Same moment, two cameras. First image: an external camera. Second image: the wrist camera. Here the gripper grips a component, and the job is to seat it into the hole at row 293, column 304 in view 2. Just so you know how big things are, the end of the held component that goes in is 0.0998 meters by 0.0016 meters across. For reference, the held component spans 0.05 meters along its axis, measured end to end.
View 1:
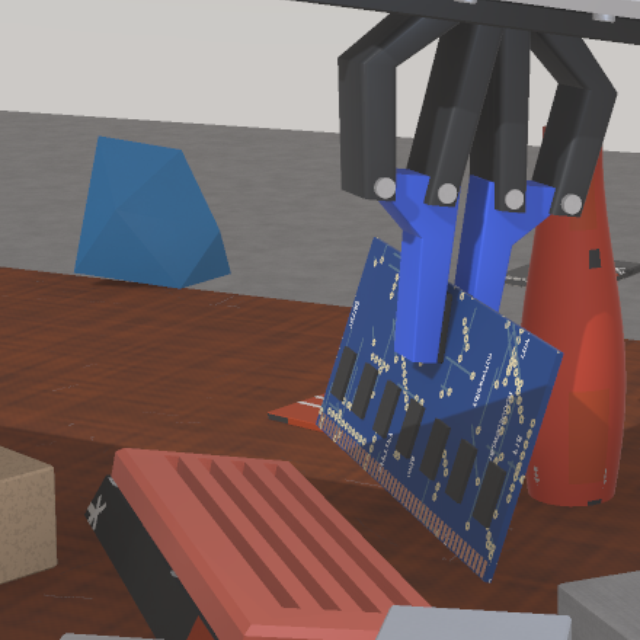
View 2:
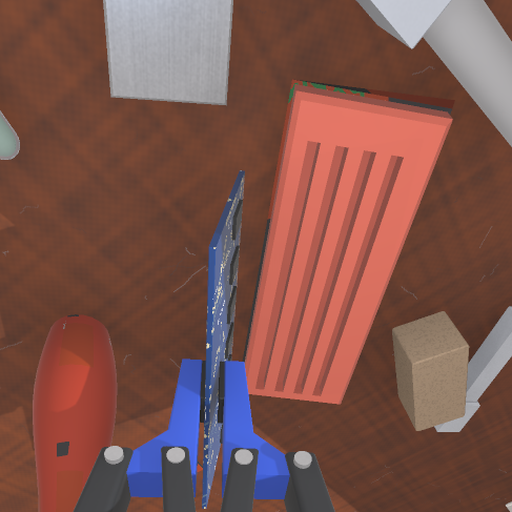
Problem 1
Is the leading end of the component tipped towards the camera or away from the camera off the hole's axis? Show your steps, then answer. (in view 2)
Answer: Leading end at (232, 313)
50 mm back along its center line: (207, 408)
If it were straight, that would be at (226, 416)
The difference has a component of 7.3 px towards the camera
At about 2.35 px/mm, that's 7.3 / 2.35 = 3.1 mm
Its back end leans asin(3.1 / 50) = 4° that way, so its leading end points away from the camera
Answer: Away
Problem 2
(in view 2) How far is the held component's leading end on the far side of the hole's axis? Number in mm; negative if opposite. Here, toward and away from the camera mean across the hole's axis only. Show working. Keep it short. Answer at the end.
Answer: View 2: leading end at (232, 313), hole at (304, 293)
View 1: leading end at (394, 495), hole at (297, 528)
Let g be the gap along the axis, d the offset away from view 2's camera, and s the offset to the right in view 2
s ≈ -26.0 mm
In view 2 it looks 4.1 mm out along the axis: 0.56 g + 0.82 d + 0.1 s = 4.1
In view 1 it looks 10.8 mm out along the axis: 0.96 g + 0.24 d - 0.14 s = 10.8
Solving: g = 6.5 mm, d = 3.7 mm
Answer: 3.7
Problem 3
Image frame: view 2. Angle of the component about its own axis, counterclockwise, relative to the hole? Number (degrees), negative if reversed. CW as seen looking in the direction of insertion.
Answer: 4
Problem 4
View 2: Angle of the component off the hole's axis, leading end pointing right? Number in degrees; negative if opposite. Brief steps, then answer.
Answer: Leading end at (232, 313)
50 mm back along its center line: (207, 408)
If it were straight, that would be at (226, 416)
The difference has a component of 18.2 px left
At about 3.43 px/mm, that's 18.2 / 3.43 = 5.3 mm
Its back end leans asin(5.3 / 50) = 6° that way, so its leading end points right
Answer: 6
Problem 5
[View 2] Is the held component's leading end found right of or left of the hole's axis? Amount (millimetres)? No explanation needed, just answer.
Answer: 26.0 mm left
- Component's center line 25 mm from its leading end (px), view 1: (426, 393)
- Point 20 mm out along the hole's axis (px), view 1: (312, 440)
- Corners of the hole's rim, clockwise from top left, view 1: (230, 461), (245, 462), (380, 611), (362, 610)
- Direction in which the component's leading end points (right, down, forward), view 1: [-0.29, 0.95, 0.06]
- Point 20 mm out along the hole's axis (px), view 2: (307, 327)
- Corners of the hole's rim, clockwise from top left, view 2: (335, 147), (348, 149), (283, 391), (274, 390)
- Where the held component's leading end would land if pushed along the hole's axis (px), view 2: (233, 303)
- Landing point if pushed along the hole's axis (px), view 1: (389, 523)
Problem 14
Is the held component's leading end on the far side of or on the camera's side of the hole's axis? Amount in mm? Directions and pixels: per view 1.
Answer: 16.9 mm to the far side
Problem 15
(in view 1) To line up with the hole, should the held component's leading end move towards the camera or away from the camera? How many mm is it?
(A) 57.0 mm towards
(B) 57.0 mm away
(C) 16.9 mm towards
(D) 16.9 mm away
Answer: C
